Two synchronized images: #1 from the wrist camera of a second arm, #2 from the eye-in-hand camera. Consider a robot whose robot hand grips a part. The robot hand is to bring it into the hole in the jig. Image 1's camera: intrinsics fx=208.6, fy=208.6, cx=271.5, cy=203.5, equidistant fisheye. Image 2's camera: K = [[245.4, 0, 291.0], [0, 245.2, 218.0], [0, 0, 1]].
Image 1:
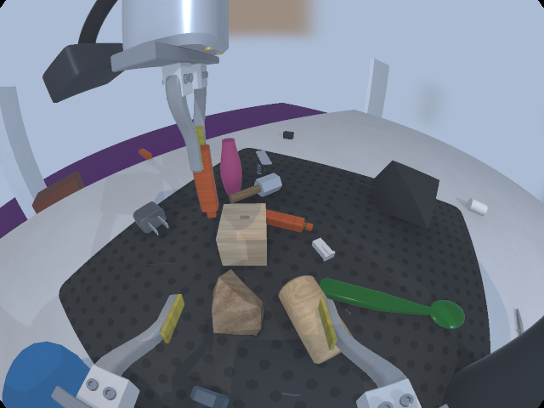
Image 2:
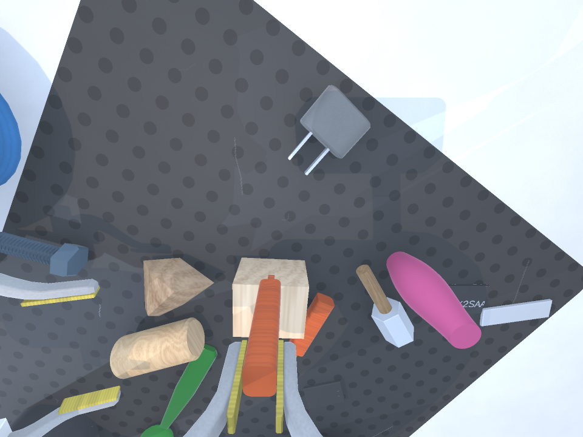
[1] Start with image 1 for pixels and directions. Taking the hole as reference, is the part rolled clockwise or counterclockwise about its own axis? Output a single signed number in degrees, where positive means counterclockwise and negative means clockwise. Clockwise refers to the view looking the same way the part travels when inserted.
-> 2
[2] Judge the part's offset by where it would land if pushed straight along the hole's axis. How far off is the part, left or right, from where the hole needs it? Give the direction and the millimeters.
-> 26 mm left
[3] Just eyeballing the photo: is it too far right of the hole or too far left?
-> It's too far left.
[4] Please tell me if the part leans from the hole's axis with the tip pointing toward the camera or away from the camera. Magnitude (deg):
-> Away, 1°
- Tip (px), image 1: (212, 216)
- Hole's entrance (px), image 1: (244, 217)
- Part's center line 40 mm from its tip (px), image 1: (203, 172)
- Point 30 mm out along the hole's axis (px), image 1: (242, 185)
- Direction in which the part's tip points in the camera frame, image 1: [-0.01, 0.79, 0.62]
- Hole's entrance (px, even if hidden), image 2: (275, 314)
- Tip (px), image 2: (271, 280)
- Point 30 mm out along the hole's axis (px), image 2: (273, 358)
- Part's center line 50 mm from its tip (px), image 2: (261, 360)
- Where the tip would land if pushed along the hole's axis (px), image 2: (271, 276)
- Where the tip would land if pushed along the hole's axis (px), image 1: (213, 219)
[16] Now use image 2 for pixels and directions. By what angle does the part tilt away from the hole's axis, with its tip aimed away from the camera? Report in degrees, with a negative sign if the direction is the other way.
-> 0
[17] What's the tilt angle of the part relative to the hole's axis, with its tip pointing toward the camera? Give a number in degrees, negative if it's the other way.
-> 0
